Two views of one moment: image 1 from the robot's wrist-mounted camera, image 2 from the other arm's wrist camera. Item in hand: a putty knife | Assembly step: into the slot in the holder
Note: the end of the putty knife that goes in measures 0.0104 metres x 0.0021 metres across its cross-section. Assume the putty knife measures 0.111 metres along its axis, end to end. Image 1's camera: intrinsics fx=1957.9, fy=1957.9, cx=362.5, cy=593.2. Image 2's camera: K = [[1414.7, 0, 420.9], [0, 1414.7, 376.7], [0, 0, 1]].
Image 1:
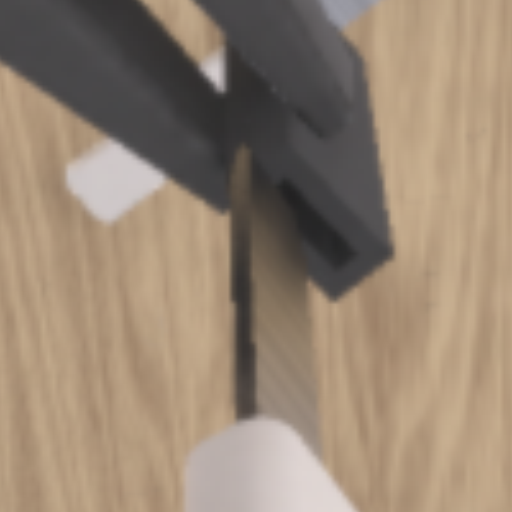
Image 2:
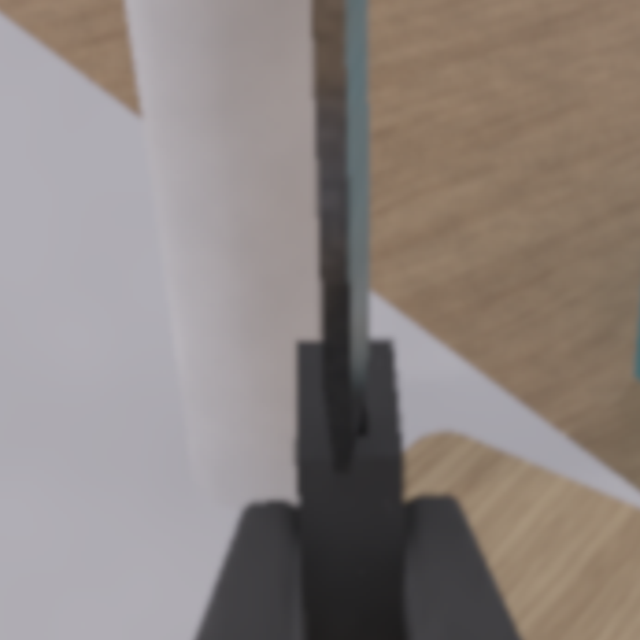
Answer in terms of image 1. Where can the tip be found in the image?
(265, 180)
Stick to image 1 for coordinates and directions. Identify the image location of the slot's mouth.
(311, 225)
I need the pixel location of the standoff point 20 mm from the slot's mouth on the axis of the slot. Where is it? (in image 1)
(320, 328)
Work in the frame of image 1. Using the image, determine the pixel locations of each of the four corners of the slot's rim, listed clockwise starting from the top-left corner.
(262, 195), (285, 177), (358, 254), (336, 271)
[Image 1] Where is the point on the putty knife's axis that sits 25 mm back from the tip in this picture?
(273, 315)
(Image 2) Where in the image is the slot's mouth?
(347, 395)
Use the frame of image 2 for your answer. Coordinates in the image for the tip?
(349, 440)
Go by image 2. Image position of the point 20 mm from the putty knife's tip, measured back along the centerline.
(344, 201)
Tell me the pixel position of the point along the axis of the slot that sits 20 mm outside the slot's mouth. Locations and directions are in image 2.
(339, 167)
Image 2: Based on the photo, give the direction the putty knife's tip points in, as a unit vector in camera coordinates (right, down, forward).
[-0.01, 0.84, 0.55]
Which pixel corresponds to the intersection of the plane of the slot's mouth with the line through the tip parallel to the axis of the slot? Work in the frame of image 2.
(349, 447)
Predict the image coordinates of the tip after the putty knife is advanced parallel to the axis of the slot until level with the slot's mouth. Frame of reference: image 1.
(265, 177)
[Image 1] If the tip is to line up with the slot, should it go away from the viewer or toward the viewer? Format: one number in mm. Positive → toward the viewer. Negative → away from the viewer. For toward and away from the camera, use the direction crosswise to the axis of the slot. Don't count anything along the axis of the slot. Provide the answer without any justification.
-5.5
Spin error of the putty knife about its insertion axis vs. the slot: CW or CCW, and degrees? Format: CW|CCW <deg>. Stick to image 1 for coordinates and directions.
CW 9
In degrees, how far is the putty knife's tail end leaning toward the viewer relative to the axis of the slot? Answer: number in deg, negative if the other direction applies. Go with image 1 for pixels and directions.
-1
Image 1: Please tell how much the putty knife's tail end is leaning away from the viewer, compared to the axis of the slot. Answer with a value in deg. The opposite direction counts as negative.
+1
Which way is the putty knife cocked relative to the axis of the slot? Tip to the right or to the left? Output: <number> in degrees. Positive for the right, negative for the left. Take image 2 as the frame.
-1
